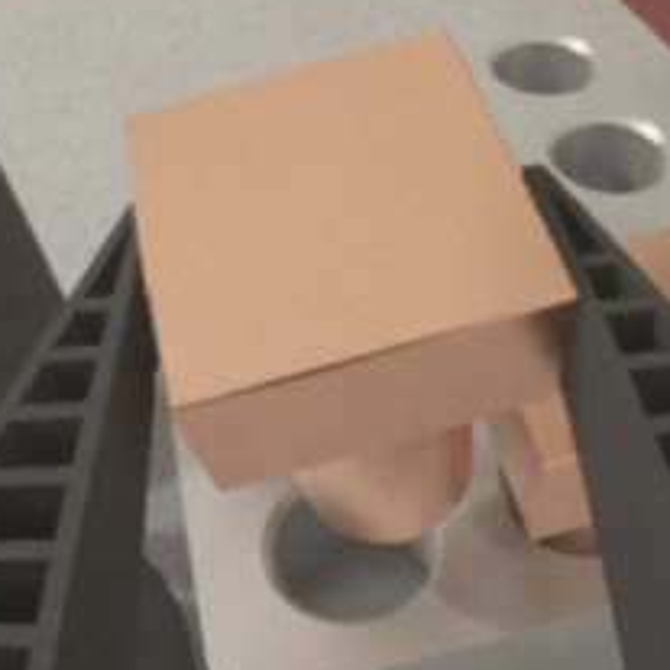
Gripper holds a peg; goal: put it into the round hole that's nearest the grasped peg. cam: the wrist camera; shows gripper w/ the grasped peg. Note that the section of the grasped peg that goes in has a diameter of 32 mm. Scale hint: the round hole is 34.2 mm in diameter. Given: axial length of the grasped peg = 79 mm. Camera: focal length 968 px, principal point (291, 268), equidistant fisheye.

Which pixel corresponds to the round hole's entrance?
(354, 541)

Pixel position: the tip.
(386, 459)

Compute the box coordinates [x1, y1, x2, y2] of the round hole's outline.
[270, 472, 437, 615]

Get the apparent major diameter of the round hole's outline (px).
168 px

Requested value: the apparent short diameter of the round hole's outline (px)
143 px

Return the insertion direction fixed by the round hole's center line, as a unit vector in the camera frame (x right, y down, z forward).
[0.12, 0.72, 0.69]

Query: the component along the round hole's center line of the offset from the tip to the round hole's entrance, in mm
25.1 mm

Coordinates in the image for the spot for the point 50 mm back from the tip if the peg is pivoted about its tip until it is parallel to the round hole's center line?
(368, 262)

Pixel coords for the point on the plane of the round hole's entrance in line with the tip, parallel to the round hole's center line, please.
(391, 529)

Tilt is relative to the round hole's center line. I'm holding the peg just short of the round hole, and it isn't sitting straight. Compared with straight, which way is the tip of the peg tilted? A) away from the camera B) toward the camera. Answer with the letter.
A

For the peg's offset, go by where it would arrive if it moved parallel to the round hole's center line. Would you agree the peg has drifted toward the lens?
No

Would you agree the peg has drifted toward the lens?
No

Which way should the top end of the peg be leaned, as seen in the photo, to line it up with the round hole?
Right

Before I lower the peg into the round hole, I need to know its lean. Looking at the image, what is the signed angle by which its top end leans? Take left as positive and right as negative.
4°
